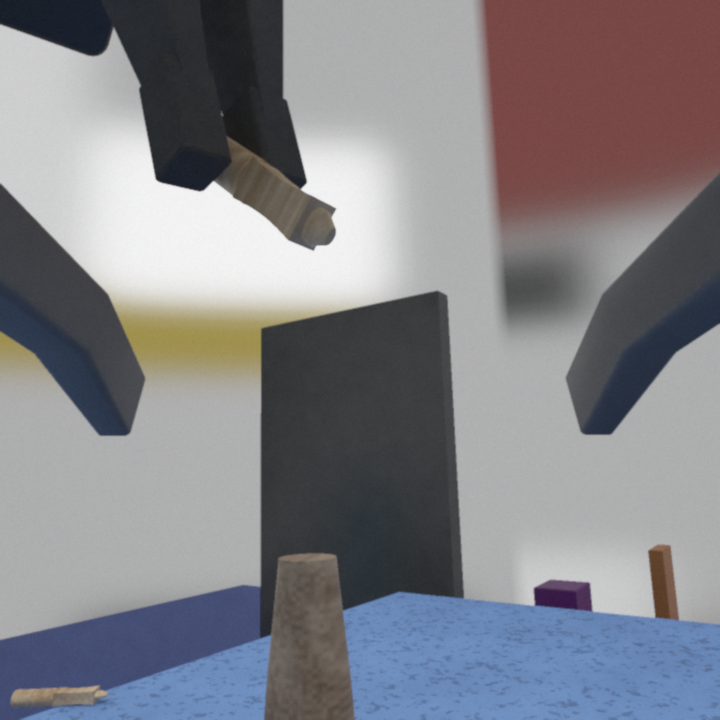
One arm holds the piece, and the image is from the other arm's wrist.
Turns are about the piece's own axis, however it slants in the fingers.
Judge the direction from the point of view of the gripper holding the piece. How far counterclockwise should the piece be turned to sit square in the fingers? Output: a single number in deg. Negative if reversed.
-10
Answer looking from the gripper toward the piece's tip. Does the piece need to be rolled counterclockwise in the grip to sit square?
no
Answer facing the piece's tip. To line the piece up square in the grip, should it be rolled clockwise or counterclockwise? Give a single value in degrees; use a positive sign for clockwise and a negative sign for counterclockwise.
-10
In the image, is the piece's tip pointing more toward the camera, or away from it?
toward
